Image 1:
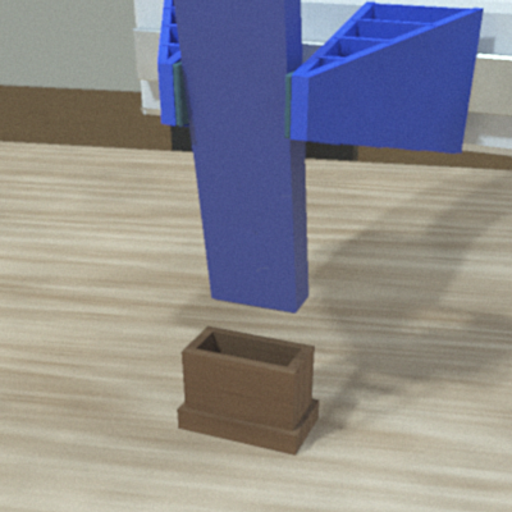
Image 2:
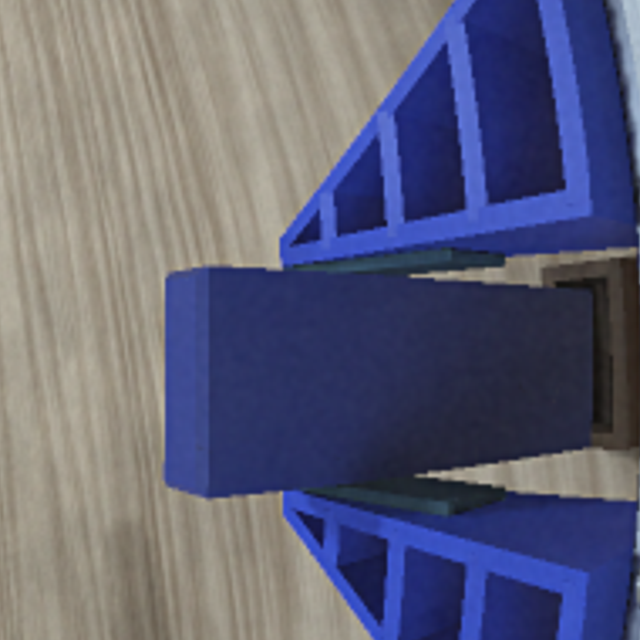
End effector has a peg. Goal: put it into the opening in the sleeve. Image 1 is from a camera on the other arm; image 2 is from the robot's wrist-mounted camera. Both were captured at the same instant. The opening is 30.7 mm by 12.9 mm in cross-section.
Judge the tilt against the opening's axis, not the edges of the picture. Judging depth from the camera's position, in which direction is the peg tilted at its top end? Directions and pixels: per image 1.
Toward the camera's position

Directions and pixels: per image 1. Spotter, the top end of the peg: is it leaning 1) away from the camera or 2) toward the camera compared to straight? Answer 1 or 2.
2

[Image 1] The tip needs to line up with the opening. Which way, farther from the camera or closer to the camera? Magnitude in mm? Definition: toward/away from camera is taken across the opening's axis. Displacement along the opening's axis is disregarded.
closer, 3.3 mm

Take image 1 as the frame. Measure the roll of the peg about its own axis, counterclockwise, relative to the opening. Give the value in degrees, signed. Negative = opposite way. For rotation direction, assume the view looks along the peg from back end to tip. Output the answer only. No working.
-2.2
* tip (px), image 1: [260, 300]
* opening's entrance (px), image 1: [248, 348]
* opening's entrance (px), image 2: [585, 355]
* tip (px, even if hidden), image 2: [574, 368]
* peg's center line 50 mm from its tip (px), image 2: [396, 375]
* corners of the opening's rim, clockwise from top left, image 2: [554, 281], [607, 275], [613, 432], [560, 431]
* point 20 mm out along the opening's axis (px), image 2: [542, 359]
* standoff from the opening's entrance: 14.7 mm
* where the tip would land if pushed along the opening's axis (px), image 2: [603, 365]
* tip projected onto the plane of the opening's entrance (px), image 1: [260, 343]
